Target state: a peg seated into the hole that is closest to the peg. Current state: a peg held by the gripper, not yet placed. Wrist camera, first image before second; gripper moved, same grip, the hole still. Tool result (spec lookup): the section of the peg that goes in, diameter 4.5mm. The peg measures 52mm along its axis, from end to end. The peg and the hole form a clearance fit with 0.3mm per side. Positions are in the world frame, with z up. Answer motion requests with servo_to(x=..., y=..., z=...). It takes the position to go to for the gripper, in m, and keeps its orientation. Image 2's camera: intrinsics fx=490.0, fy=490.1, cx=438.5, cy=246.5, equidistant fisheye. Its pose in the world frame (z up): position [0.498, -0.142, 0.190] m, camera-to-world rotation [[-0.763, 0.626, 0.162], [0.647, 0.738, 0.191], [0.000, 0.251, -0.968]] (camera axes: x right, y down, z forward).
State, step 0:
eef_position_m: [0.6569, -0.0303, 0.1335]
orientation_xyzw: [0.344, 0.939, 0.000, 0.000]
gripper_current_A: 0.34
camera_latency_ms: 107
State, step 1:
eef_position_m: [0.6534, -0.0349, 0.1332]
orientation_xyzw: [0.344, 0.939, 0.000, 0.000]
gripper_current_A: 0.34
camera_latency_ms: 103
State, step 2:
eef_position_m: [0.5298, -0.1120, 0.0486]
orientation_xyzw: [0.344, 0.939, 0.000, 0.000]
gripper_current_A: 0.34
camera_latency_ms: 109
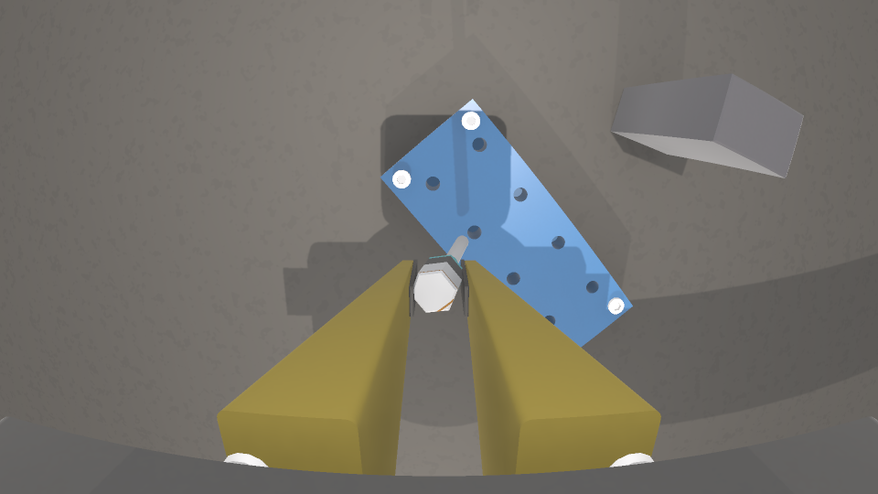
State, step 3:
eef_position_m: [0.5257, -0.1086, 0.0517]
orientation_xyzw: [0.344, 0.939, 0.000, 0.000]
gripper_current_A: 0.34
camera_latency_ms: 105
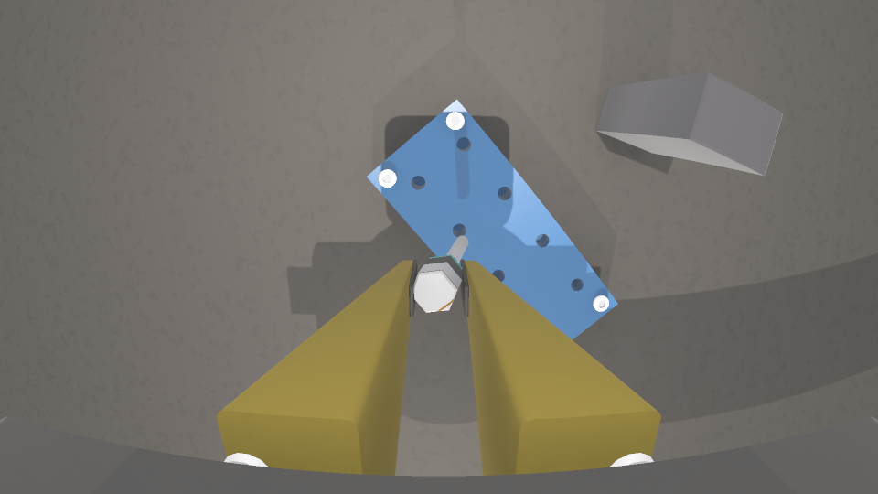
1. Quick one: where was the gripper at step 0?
[0.6569, -0.0303, 0.1335]
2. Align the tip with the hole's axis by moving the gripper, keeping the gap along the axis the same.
servo_to(x=0.5249, y=-0.1106, z=0.0517)
